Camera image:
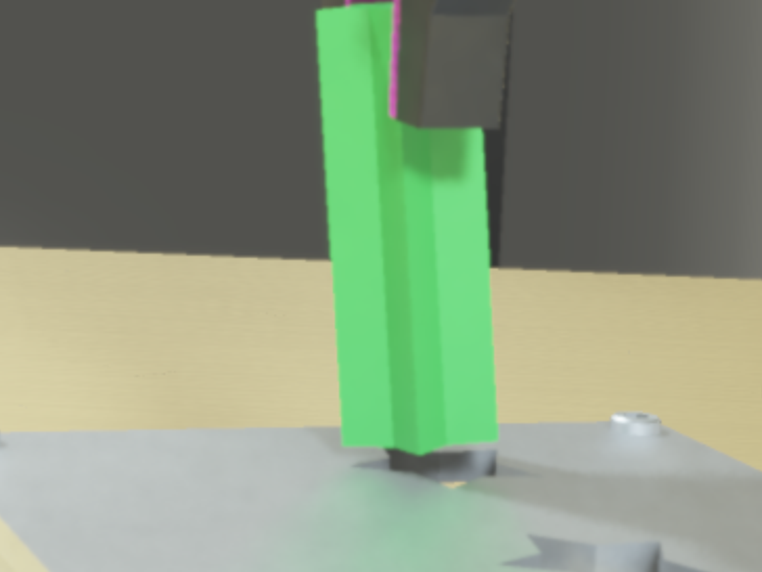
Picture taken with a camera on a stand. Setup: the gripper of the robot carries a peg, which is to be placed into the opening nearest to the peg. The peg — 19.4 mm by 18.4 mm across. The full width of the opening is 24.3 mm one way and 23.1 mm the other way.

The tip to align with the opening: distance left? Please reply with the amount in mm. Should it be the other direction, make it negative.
-3.2

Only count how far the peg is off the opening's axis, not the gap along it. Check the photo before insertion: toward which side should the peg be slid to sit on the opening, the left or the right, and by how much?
The right, 3.2 mm

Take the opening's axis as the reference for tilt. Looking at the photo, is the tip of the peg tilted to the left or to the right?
To the right.

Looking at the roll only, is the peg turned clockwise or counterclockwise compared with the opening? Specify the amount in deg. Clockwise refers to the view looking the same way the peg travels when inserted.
clockwise, 4.2°

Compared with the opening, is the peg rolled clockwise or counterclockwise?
clockwise
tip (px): (420, 438)
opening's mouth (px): (444, 464)
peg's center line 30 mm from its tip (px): (407, 204)
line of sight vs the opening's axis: 77.2°
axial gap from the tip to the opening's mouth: 2.8 mm
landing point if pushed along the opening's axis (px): (419, 460)
